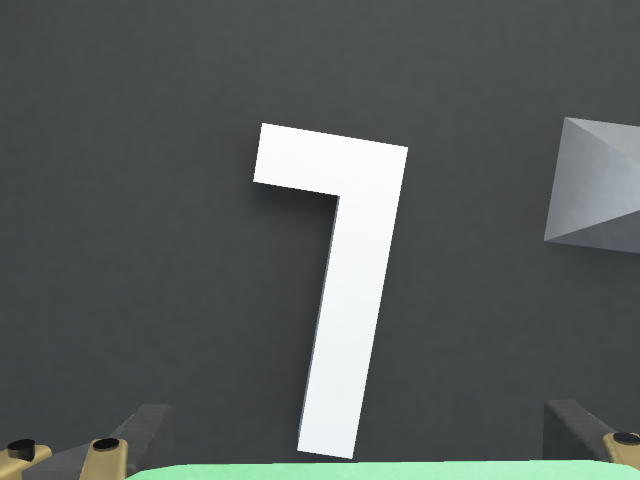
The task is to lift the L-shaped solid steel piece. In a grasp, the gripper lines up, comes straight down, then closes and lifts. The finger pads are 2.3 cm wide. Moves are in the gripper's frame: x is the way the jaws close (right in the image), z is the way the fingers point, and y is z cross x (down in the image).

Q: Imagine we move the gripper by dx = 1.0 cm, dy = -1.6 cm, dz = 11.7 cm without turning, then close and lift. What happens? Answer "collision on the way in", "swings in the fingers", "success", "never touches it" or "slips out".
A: never touches it

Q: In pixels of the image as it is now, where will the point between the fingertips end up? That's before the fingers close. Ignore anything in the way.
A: (363, 284)
